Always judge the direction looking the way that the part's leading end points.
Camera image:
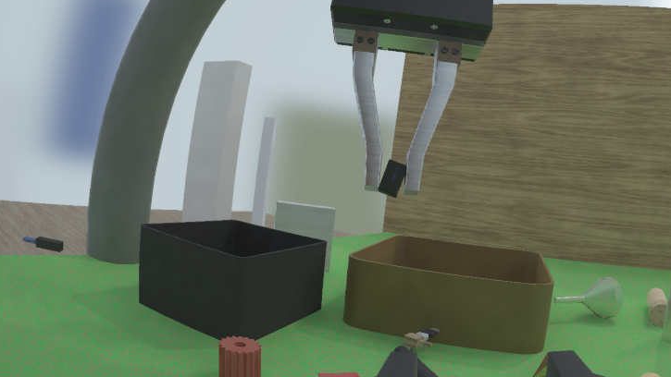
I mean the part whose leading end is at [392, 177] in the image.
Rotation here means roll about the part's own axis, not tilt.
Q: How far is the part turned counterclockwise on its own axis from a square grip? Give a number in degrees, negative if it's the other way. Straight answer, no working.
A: 15
